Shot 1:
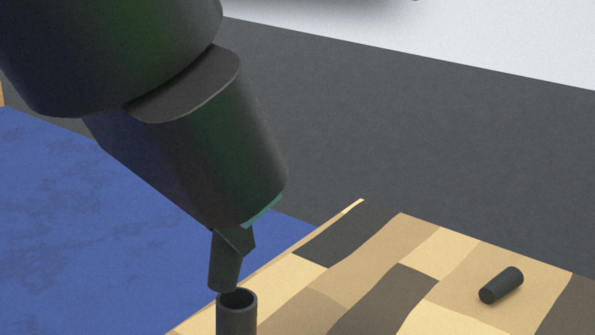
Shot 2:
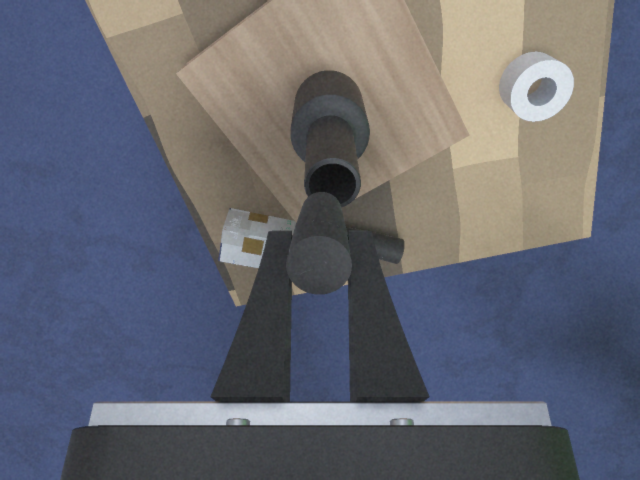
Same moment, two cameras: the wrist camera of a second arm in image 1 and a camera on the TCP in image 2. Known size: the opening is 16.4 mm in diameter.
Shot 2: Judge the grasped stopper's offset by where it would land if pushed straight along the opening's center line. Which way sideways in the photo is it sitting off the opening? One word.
left
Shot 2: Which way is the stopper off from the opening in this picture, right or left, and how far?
Left, 4.0 mm
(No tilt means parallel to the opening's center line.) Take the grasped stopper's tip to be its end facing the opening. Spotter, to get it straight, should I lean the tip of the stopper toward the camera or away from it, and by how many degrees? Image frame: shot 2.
Toward the camera, 11°
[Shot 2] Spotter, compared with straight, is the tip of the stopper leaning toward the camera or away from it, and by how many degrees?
Away from the camera, 11°
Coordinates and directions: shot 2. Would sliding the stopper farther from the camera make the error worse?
Yes
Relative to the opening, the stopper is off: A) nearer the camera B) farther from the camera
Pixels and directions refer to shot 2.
B
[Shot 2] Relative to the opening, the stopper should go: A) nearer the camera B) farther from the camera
A
